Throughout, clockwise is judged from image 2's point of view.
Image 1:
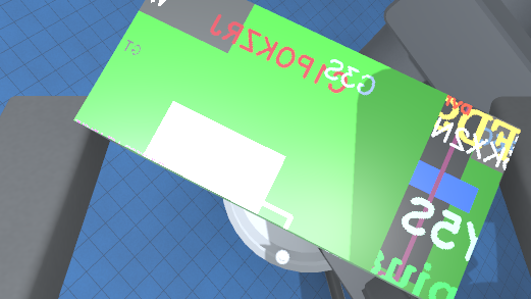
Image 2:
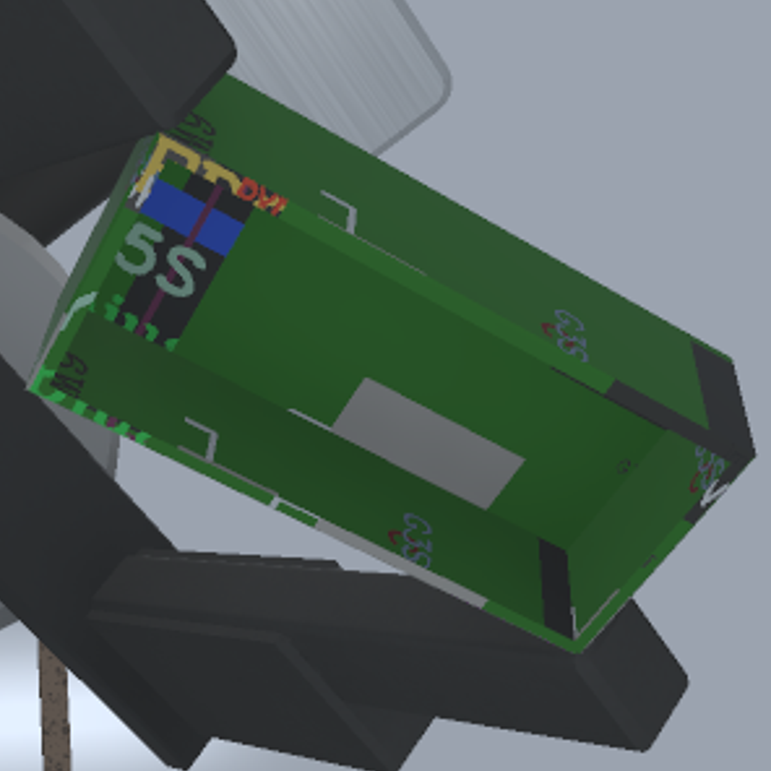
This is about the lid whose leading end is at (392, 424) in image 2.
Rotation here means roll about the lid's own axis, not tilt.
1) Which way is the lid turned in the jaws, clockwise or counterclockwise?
counterclockwise
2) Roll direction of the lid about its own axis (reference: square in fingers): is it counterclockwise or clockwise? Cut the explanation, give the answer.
counterclockwise
